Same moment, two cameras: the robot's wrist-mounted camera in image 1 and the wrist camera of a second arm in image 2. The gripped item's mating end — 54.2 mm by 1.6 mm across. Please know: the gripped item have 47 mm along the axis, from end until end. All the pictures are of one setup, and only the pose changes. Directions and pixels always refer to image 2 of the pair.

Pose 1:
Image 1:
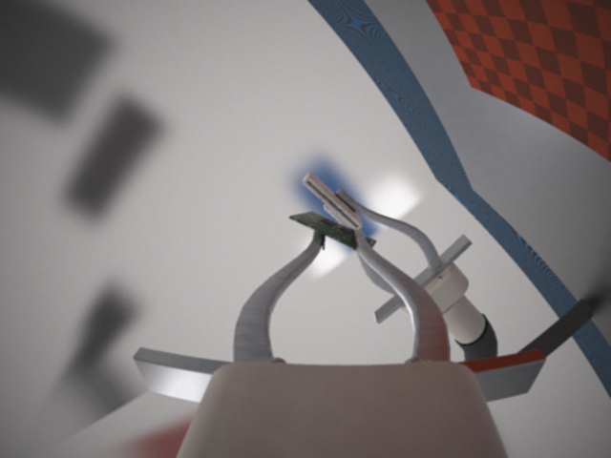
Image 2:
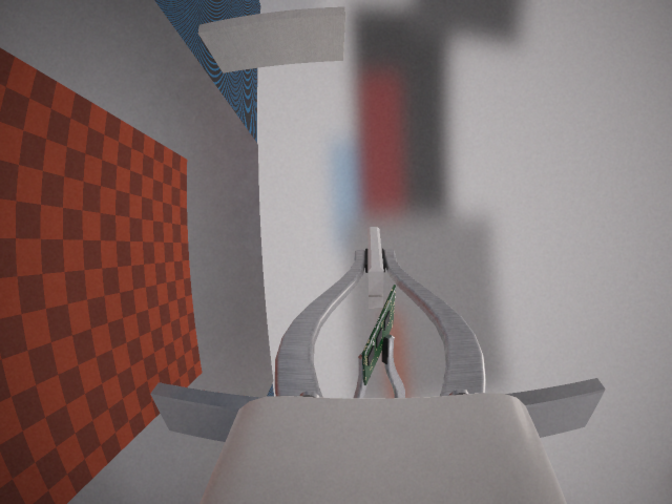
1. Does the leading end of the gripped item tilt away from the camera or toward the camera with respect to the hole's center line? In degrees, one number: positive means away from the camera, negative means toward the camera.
-19

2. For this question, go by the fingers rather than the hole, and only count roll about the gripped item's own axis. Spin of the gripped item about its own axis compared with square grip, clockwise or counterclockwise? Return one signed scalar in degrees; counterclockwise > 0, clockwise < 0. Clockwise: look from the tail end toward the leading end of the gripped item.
-23

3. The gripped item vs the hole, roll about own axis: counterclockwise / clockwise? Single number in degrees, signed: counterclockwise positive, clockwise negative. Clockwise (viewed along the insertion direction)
22
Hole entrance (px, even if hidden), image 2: [374, 280]
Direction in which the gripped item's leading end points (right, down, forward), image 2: [-0.09, -0.72, -0.69]

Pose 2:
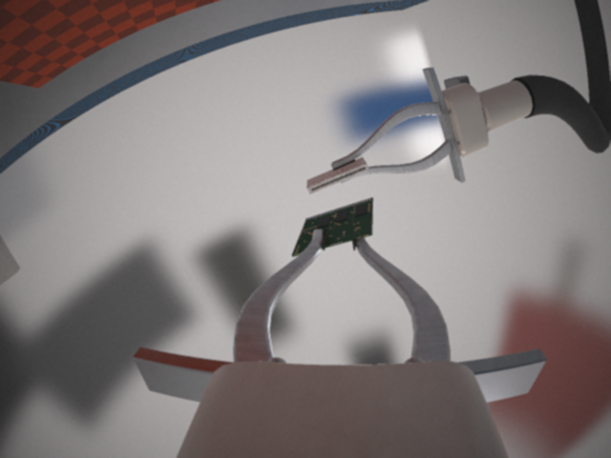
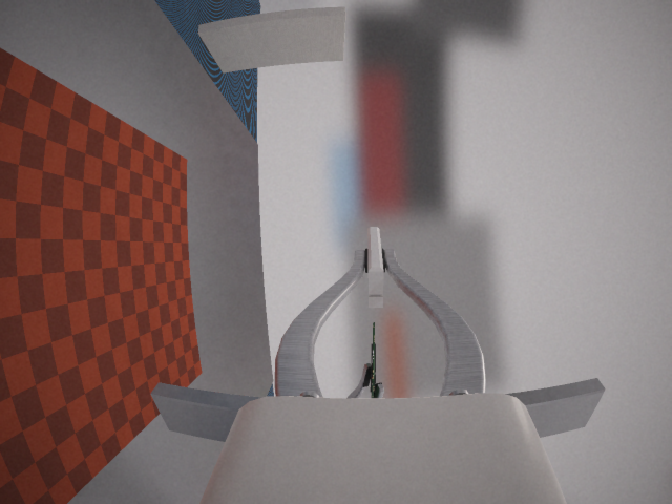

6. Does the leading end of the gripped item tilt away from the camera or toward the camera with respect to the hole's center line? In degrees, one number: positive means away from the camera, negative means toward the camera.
-12

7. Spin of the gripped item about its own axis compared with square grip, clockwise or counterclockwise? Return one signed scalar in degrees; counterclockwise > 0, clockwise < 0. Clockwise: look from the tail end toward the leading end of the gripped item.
23

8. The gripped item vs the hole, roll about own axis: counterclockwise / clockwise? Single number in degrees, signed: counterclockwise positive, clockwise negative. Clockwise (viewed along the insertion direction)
1
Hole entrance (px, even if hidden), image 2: [374, 280]
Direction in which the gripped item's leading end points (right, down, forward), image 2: [-0.07, -0.80, -0.59]

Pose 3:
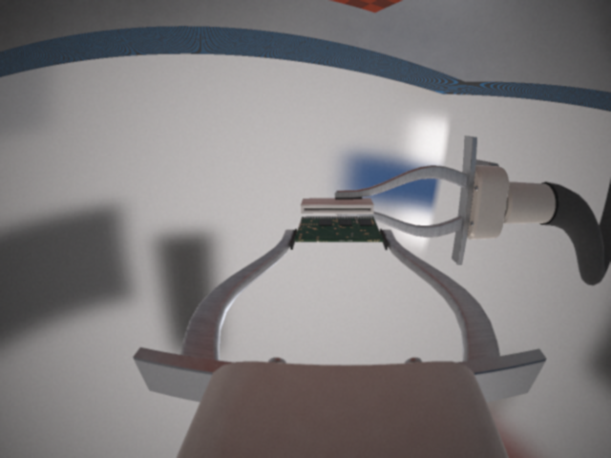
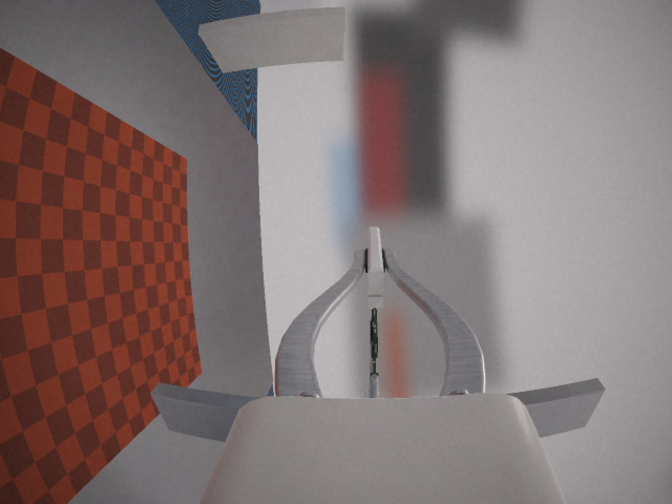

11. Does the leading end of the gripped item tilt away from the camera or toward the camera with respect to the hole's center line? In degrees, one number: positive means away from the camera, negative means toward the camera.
0

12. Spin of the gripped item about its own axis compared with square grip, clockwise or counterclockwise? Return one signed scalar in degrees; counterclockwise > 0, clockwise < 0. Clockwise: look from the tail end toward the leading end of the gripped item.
0

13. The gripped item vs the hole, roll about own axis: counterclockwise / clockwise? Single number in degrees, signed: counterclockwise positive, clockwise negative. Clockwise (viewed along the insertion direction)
0
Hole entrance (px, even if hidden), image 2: [374, 280]
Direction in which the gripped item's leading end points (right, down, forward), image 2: [-0.05, -0.91, -0.42]
